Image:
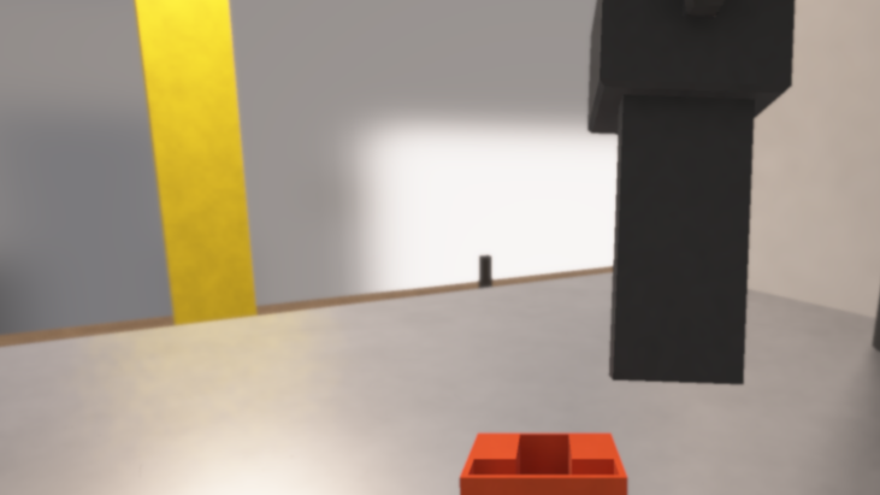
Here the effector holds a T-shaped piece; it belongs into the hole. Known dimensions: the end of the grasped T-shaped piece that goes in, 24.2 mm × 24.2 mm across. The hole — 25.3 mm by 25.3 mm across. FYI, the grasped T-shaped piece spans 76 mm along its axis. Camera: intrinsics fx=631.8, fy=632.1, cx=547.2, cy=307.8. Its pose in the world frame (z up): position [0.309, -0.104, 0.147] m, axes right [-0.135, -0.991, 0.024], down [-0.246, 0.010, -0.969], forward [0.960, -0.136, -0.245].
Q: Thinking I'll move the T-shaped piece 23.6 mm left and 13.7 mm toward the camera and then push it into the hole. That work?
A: No. Tilt the T-shaped piece's tail end 3° toward the camera, pivoting on its tip. Then make that move, and slide it straight in.

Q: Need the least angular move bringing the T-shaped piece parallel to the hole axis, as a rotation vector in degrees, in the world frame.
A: [-2, -3, 0]

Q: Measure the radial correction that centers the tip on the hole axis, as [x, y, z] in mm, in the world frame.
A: [-7.8, 26.1, 1.4]

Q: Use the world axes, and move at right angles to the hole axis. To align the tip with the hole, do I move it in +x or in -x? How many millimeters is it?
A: -x, 7.8 mm
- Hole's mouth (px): (544, 452)
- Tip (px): (665, 374)
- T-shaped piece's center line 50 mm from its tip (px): (675, 128)
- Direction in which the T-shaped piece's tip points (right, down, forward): [-0.04, 1.00, 0.01]

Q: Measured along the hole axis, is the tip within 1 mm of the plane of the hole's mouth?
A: No
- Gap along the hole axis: 12.7 mm
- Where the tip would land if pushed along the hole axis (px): (665, 435)
